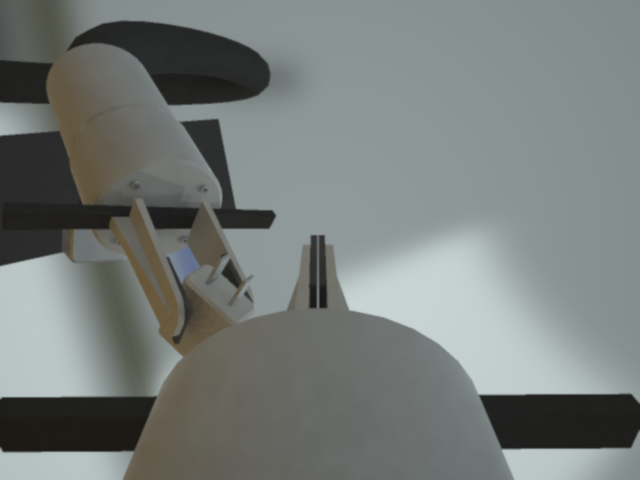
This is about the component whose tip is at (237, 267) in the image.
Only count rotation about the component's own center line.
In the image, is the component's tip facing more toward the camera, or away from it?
Toward

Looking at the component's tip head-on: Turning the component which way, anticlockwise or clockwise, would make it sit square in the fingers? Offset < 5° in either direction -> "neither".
Clockwise
